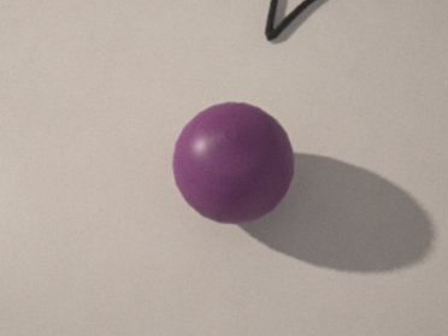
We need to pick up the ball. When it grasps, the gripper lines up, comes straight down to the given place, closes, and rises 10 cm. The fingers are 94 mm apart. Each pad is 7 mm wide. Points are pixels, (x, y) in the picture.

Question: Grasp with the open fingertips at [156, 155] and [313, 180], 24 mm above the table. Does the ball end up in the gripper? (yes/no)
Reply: yes
